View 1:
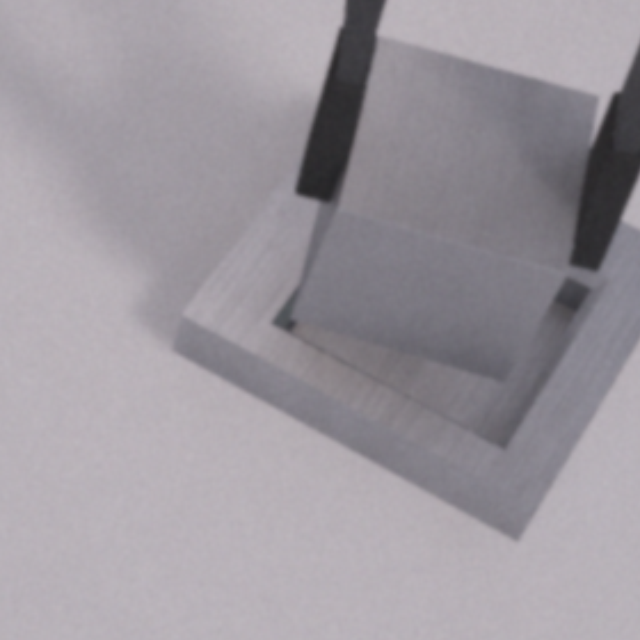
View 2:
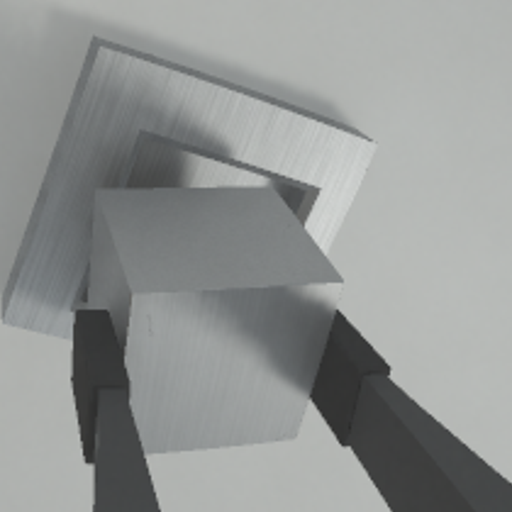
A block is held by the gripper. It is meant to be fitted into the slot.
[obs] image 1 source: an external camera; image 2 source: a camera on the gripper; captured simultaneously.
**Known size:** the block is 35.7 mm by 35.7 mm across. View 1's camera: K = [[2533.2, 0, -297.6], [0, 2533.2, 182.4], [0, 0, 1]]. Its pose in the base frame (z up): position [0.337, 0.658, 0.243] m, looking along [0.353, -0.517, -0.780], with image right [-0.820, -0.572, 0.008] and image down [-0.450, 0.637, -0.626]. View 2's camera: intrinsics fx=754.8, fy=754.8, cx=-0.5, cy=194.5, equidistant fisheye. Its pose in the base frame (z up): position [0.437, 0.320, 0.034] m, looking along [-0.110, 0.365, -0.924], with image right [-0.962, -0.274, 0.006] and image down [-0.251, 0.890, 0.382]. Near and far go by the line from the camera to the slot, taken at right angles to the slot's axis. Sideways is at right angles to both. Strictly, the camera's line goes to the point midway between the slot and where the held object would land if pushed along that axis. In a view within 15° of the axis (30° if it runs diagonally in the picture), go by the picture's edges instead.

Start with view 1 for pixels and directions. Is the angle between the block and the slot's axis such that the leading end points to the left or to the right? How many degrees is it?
Left, 3°
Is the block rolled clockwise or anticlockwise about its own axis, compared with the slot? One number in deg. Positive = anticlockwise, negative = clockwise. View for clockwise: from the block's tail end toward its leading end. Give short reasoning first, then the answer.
Across its leading end, its midline runs from [311, 234] to [520, 295]
Matched to the slot, that would run from [321, 211] to [511, 318]
So it's rolled about 17° anticlockwise
=> 17
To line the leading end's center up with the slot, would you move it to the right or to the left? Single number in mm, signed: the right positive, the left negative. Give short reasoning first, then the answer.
Leading end at [415, 264], slot at [441, 301]
Gap along the axis ≈ 7.4 mm
Pushed straight in, it lands at [405, 290]
Its miss has a component of 37.7 px to the left
Scale that way ≈ 6.08 px/mm
Offset = 37.7 / 6.08 = 6.2 mm
=> 6.2
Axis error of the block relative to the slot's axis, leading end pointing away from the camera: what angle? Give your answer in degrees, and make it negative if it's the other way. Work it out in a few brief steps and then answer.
Leading end at [415, 264]
30 mm back along its center line: [463, 165]
If it were straight, that would be at [458, 151]
The difference has a component of 11.0 px nearer to the camera
At about 4.67 px/mm, that's 11.0 / 4.67 = 2.4 mm
Its tail end leans asin(2.4 / 30) = 5° that way, so its leading end points further from the camera
=> 5
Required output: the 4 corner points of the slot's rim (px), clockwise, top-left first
[389, 177], [595, 281], [498, 436], [286, 321]
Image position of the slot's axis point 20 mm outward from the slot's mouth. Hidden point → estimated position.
[470, 229]
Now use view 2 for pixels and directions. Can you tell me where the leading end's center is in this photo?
[176, 266]
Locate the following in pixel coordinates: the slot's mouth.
[196, 250]
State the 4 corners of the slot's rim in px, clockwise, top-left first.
[145, 141], [310, 194], [237, 343], [80, 305]
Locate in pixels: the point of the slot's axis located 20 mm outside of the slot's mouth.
[221, 297]
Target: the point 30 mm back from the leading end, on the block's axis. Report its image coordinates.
[217, 360]
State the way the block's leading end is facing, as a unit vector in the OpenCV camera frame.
[-0.05, -0.46, 0.89]
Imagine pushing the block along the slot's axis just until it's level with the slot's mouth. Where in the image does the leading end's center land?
[168, 249]
